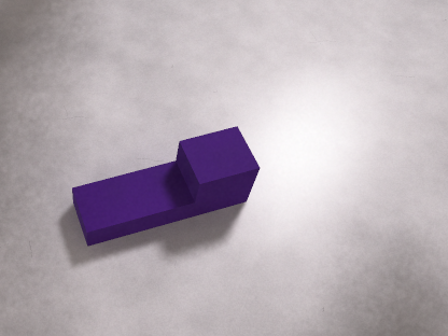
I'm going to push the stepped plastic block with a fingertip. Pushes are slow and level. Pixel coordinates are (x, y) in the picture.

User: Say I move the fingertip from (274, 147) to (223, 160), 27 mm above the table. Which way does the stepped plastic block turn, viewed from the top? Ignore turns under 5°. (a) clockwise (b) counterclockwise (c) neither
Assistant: c
